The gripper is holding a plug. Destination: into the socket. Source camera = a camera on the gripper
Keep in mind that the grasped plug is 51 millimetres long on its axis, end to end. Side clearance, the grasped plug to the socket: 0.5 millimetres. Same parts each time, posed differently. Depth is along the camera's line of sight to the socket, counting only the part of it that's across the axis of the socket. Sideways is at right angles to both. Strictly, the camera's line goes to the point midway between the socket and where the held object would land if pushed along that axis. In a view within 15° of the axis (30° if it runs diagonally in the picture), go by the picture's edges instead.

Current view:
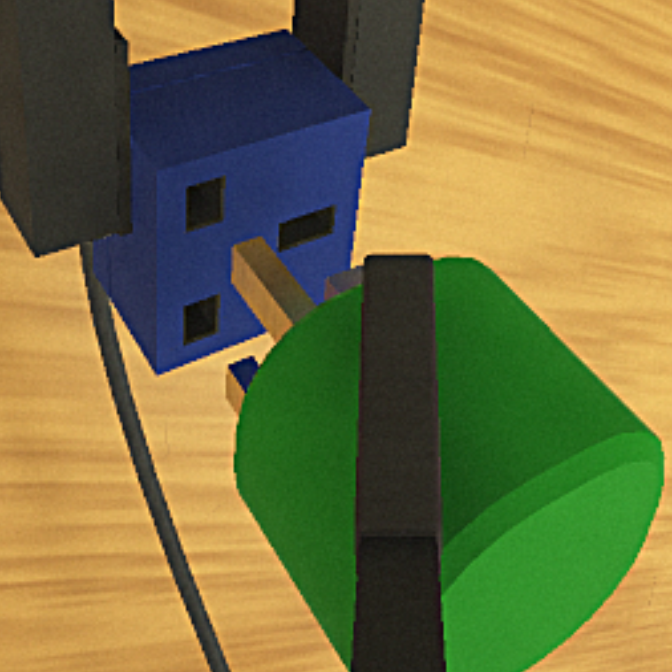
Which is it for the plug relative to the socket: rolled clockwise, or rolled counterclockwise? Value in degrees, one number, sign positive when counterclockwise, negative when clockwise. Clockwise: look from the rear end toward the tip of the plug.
0
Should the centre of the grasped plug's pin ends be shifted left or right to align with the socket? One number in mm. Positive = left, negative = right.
-0.1
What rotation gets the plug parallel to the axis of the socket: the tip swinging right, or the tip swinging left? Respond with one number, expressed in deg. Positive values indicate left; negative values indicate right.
0
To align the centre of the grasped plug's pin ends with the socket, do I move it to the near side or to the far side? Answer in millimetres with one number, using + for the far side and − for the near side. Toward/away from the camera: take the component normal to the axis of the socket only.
0.0

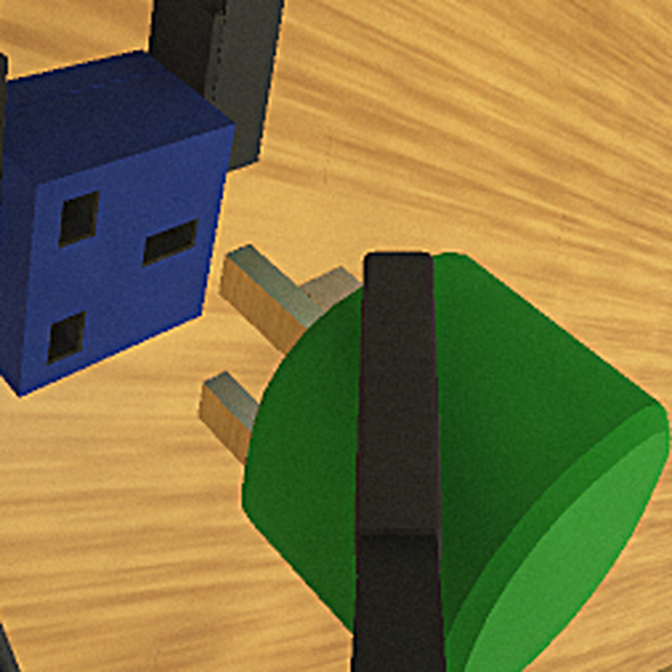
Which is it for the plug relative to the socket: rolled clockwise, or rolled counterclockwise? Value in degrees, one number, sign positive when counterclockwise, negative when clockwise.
1
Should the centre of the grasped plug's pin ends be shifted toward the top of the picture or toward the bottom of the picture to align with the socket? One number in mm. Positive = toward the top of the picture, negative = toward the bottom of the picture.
-9.4
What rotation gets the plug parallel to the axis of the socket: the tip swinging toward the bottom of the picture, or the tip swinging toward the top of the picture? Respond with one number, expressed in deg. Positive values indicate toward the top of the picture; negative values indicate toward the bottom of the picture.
0

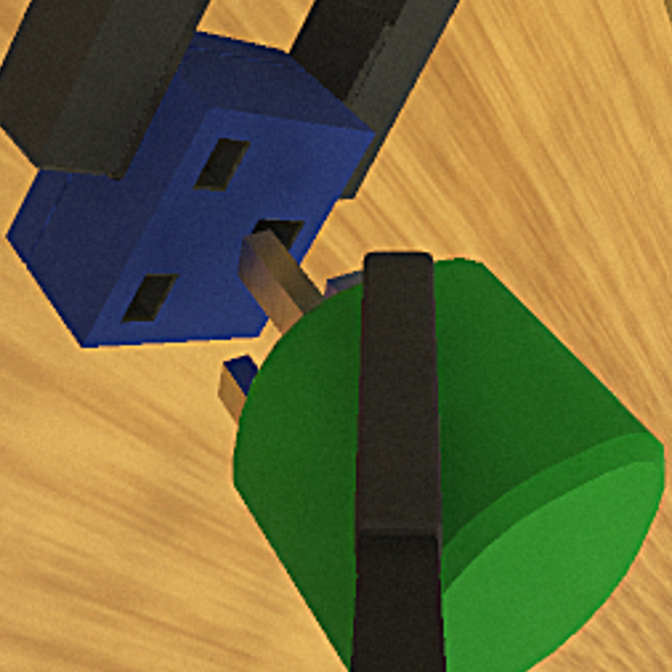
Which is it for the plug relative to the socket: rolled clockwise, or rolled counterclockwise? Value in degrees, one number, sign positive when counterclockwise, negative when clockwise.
22
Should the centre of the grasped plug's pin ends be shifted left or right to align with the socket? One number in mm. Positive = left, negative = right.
1.2
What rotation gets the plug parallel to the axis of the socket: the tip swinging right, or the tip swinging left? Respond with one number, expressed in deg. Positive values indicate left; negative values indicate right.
3
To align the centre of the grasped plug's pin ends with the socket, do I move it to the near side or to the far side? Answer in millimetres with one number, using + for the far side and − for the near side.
-5.7

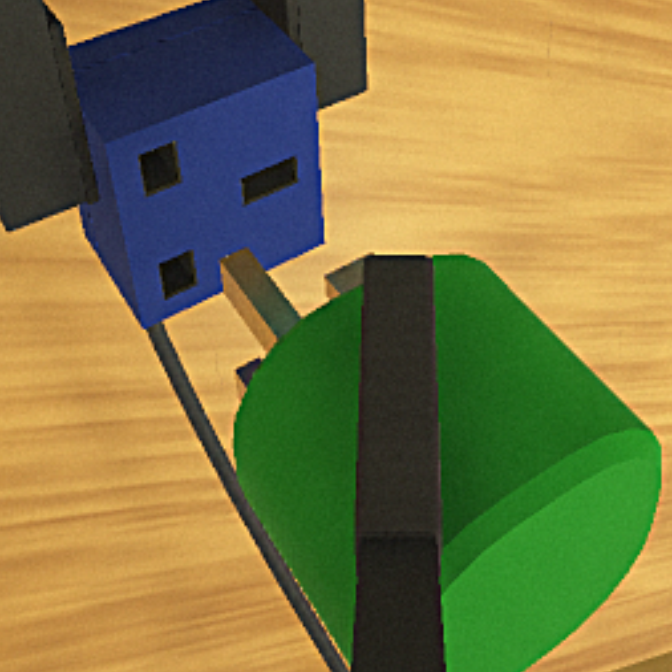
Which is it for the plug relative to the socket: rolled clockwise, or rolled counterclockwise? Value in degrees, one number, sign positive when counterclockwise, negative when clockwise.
0
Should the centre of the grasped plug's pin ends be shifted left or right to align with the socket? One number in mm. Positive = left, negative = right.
0.0
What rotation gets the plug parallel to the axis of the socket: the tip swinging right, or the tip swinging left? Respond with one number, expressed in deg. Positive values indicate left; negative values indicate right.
0
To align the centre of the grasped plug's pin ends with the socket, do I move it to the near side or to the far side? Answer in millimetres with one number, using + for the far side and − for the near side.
0.0

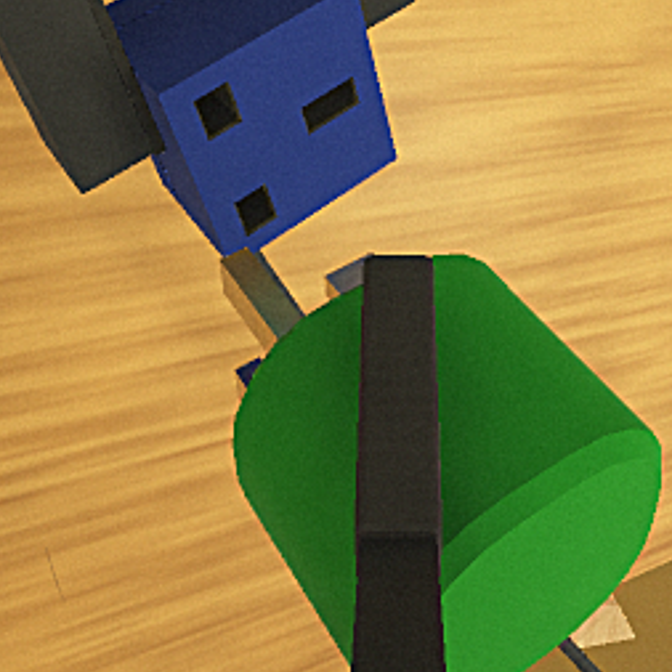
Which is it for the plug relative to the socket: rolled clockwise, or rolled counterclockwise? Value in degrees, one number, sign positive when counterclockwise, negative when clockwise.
-11
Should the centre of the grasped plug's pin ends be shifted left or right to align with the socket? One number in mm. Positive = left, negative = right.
-15.0
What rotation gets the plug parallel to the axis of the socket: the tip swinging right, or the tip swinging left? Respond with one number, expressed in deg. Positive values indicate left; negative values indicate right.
2
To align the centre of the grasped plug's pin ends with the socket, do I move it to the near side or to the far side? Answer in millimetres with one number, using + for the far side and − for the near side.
-2.8

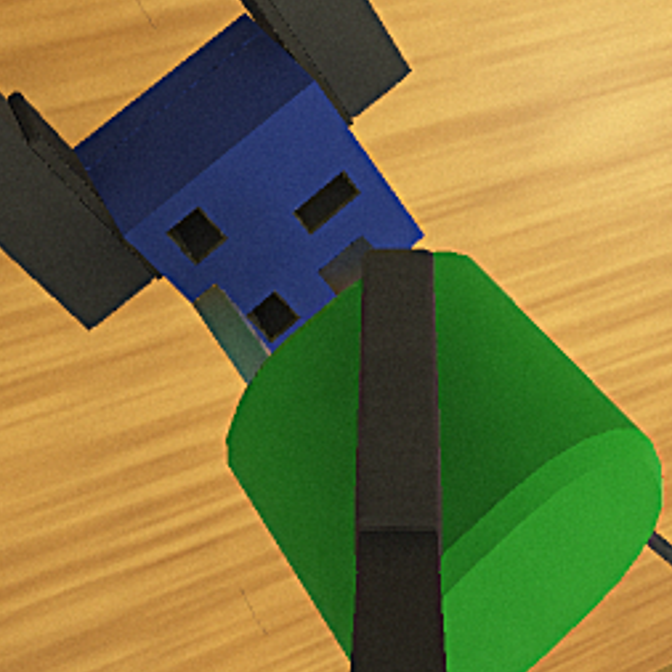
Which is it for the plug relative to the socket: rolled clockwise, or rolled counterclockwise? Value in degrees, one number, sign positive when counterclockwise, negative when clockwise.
-2
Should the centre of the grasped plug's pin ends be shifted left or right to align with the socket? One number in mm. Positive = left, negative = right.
-3.4
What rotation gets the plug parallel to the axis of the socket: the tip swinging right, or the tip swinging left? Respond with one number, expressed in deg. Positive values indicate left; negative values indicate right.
-1
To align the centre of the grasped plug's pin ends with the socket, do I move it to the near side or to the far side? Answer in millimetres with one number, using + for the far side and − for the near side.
-0.2

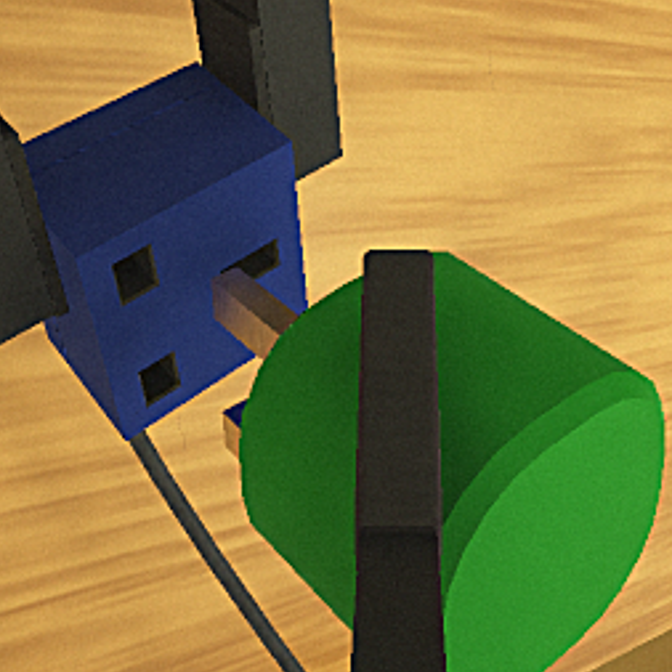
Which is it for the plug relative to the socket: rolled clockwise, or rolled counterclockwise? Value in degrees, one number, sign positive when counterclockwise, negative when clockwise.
-9
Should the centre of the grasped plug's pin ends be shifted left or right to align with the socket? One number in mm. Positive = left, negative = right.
4.6
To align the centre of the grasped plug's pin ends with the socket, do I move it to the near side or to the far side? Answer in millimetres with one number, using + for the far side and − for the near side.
-4.7

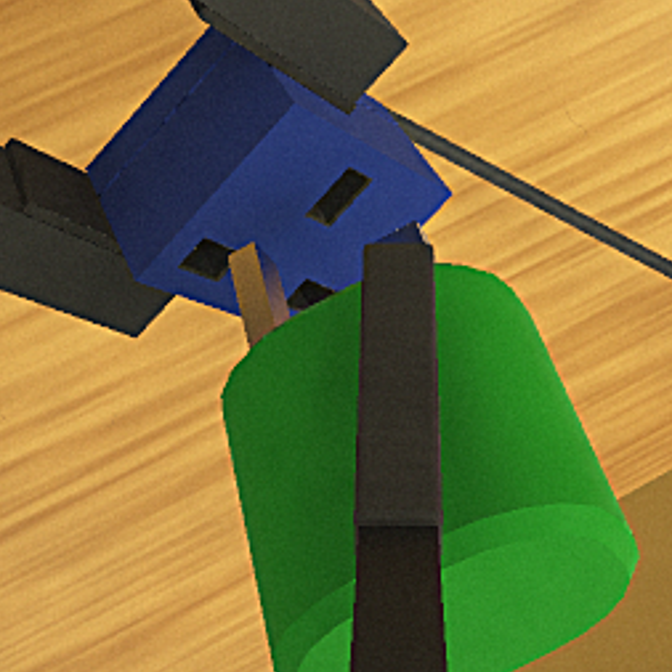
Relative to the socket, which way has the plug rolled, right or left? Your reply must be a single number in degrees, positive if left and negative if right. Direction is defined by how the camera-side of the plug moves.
-15
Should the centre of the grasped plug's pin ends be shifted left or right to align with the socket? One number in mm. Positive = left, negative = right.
2.9
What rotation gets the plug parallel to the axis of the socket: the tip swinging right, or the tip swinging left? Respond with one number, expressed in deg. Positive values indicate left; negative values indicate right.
12
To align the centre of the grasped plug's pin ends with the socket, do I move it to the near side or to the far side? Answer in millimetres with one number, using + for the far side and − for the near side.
1.0
